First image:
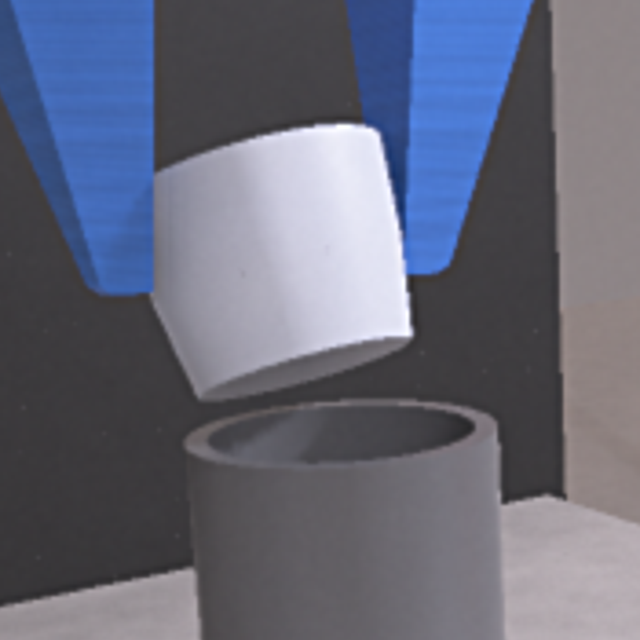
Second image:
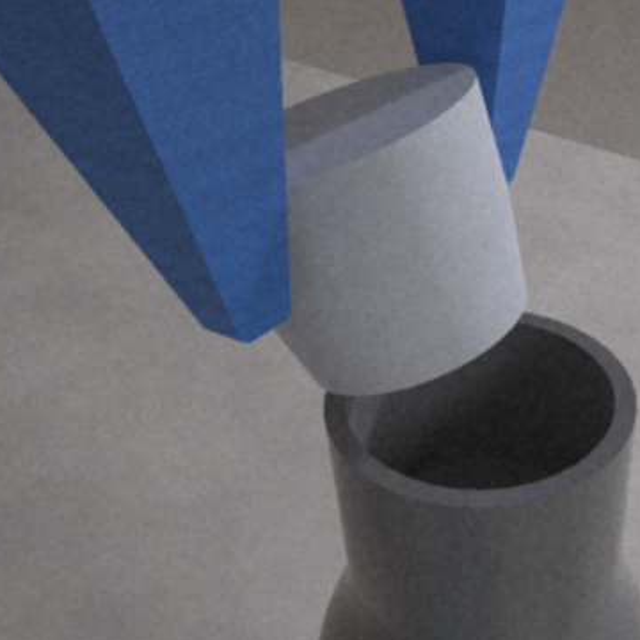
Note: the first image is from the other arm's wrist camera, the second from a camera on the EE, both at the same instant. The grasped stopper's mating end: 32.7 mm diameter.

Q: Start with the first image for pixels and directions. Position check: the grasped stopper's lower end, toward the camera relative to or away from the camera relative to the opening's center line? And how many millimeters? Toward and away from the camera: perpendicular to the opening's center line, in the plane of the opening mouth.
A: 8.4 mm away

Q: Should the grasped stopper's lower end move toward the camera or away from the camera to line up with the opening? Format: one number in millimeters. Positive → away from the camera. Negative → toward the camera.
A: -8.4

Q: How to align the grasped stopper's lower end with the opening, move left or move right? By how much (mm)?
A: 4.0 mm right

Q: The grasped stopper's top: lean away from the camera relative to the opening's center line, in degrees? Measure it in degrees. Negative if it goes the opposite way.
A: 17

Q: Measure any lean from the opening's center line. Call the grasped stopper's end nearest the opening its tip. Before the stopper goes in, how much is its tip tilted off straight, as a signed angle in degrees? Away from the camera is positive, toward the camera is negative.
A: -17°

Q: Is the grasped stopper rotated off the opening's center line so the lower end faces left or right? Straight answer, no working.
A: Right

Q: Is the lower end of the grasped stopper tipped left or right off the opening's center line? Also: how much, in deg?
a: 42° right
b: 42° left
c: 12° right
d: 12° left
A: c

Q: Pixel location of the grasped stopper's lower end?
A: (305, 368)

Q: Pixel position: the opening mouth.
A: (341, 432)

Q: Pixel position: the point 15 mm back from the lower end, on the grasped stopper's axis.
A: (273, 256)

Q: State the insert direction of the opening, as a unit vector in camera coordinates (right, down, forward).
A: [0.05, 0.97, 0.23]

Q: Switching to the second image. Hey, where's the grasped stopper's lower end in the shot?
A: (419, 328)

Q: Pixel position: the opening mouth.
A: (482, 396)

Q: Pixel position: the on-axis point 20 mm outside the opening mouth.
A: (479, 258)

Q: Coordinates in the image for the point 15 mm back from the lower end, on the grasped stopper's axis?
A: (369, 219)

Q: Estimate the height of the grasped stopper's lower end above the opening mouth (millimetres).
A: 6.7

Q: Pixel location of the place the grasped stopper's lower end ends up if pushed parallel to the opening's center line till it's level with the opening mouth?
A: (422, 371)

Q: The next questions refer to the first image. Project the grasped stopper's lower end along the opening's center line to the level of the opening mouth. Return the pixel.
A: (308, 420)

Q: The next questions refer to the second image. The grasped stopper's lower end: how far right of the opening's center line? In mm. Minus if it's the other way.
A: -7.4

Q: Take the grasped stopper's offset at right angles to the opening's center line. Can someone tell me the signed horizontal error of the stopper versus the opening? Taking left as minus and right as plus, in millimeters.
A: -7.4 mm

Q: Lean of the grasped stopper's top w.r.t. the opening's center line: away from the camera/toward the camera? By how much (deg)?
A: 9° away
